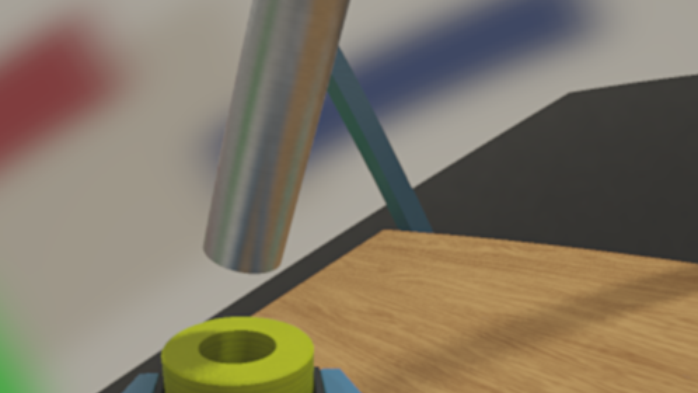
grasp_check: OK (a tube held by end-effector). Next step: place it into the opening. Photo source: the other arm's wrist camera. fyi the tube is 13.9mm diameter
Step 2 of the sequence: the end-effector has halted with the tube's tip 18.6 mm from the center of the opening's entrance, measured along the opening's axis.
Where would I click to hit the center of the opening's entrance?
(237, 346)
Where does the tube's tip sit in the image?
(242, 252)
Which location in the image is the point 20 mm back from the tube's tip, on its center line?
(266, 144)
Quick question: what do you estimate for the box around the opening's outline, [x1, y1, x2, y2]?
[198, 329, 276, 364]
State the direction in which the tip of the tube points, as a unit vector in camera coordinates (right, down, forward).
[-0.22, 0.78, 0.59]
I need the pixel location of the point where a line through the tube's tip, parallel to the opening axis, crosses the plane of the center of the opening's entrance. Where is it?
(246, 349)
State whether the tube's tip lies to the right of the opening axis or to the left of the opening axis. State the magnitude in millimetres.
Right, 2 mm
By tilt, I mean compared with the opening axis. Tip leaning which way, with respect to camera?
Away from the camera.
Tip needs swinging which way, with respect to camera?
Toward the camera.
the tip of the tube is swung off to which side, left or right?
left
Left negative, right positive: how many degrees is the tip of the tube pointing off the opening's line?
-12.7°
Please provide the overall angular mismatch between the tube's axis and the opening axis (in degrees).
17.7°
